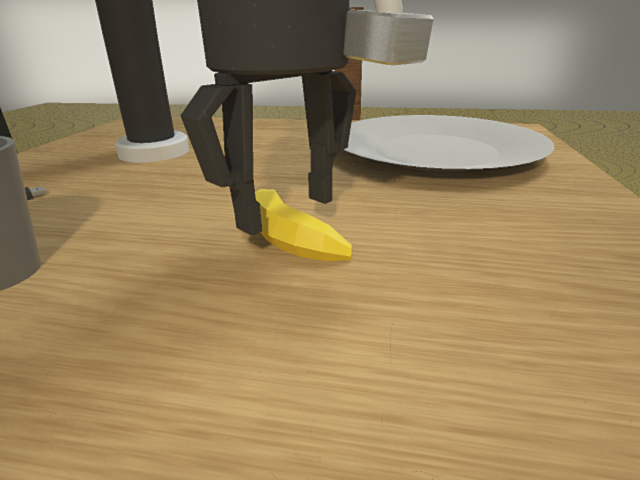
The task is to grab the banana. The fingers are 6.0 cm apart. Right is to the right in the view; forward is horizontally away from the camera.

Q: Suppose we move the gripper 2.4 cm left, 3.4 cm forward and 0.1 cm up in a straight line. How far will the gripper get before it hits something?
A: All the way
